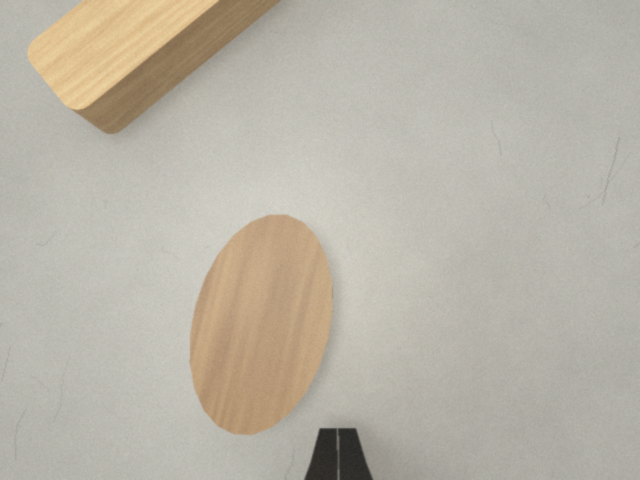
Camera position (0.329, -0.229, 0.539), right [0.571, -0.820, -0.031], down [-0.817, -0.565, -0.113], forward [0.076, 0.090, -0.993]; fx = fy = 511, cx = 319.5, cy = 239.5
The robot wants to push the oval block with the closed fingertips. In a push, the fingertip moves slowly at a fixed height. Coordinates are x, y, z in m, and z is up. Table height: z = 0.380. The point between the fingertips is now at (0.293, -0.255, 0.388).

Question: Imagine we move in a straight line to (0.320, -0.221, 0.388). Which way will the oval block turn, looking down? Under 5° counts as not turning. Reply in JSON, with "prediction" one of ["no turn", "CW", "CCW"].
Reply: {"prediction": "CCW"}

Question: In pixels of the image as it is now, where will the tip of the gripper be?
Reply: (294, 306)

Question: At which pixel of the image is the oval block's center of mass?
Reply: (264, 321)

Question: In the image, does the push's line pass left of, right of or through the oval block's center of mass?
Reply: Right of it

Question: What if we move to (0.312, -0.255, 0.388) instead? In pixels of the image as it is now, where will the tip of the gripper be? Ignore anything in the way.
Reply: (375, 398)

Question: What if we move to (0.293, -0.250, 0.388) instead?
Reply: (325, 444)
